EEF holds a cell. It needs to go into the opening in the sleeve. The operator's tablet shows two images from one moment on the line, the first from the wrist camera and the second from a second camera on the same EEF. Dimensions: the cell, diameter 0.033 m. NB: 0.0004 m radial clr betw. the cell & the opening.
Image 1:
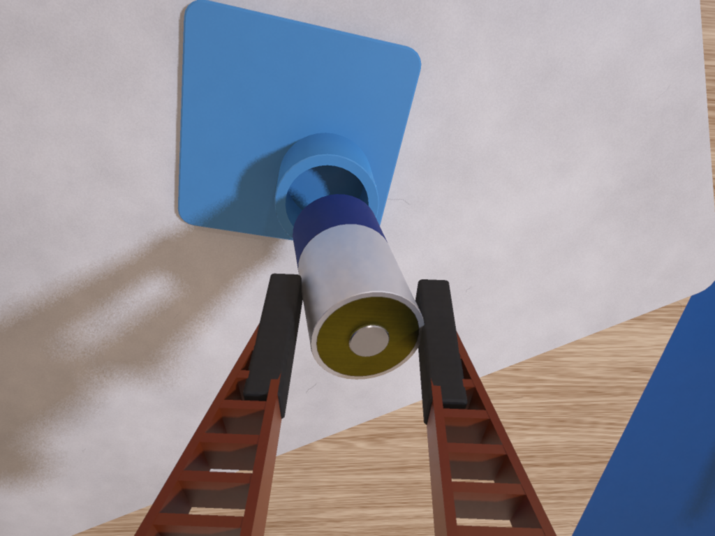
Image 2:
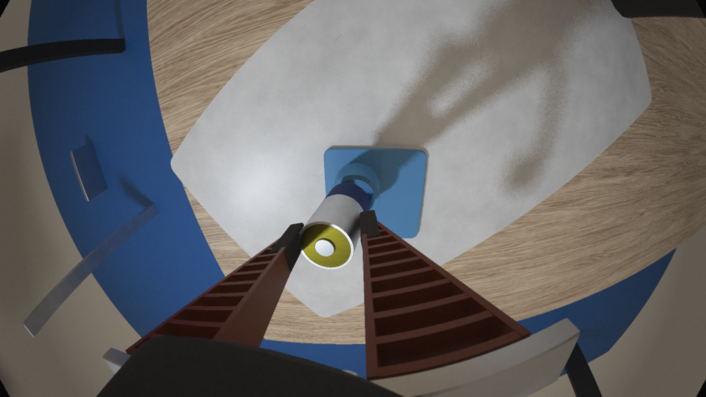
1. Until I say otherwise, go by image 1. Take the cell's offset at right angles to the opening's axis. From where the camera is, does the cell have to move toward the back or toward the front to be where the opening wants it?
front

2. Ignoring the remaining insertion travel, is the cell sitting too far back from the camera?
Yes.

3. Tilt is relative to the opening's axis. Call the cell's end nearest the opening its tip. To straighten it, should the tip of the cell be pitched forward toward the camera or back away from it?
The tip should be pitched back away from the camera.

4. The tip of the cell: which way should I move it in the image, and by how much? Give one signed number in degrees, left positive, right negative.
-6°

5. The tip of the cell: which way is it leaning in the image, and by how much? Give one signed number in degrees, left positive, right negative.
6°

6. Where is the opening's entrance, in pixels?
(327, 205)

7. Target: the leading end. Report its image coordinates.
(335, 233)

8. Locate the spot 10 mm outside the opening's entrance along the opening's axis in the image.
(327, 215)

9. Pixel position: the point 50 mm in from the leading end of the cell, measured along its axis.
(361, 314)

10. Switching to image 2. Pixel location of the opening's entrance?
(354, 198)

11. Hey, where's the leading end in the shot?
(348, 202)

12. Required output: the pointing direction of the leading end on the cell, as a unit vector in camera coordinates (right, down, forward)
[0.20, -0.40, 0.90]

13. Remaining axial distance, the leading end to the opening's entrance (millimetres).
16 mm

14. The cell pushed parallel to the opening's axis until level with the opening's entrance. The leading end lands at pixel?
(350, 193)

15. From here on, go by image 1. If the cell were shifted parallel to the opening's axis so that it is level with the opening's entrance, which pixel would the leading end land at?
(334, 215)
